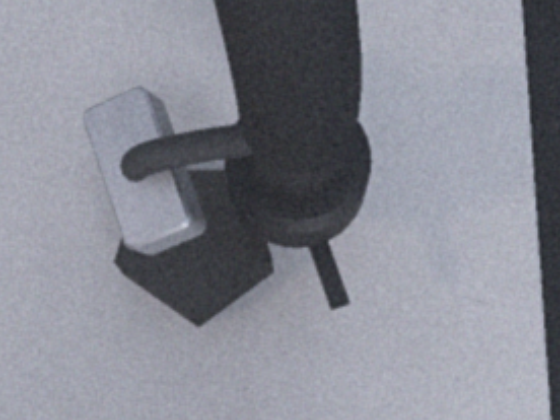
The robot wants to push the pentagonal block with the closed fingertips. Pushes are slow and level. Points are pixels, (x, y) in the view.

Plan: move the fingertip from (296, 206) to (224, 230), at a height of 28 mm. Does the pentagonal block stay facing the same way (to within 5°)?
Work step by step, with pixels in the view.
In the view, it goes mostly left.
The center of mass is at (195, 242).
The push's line passes through the center of mass.
Pushing left, through the center of mass, slides it with almost no turn.
Answer: Yes
